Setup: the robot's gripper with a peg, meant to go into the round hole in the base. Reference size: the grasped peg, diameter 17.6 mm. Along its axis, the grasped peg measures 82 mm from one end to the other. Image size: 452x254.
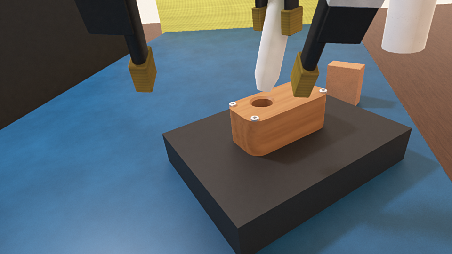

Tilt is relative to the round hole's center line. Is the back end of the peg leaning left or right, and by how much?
Right, 13.2°
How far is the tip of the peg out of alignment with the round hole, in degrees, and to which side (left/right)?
13.2 degrees, left
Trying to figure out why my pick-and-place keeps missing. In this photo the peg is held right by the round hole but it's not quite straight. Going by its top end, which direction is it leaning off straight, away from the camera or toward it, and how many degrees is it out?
Away from the camera, 12.9°
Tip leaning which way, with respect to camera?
Toward the camera.
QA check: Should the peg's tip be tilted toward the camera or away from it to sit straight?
The tip should be tilted 12.9° away from the camera.
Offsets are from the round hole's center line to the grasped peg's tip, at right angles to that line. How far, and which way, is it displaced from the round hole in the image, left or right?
2 mm right
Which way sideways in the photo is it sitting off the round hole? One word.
right
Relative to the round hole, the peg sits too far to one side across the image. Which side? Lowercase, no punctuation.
right
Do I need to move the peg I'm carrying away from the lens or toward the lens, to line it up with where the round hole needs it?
I need to move it away from the lens.
